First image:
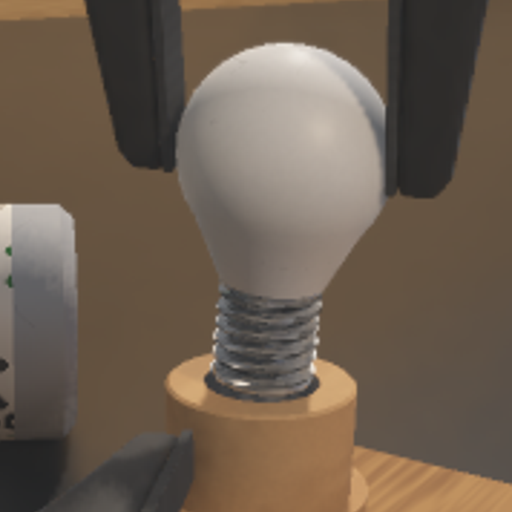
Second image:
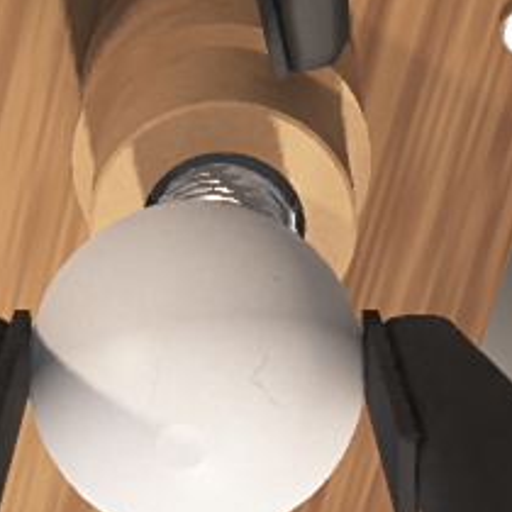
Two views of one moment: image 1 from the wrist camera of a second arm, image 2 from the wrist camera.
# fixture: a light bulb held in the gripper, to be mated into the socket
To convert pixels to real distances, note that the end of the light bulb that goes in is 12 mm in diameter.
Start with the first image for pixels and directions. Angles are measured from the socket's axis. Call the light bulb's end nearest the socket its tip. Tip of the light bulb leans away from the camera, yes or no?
Yes
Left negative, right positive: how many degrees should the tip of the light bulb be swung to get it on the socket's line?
4°
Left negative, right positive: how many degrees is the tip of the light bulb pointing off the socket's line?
-4°
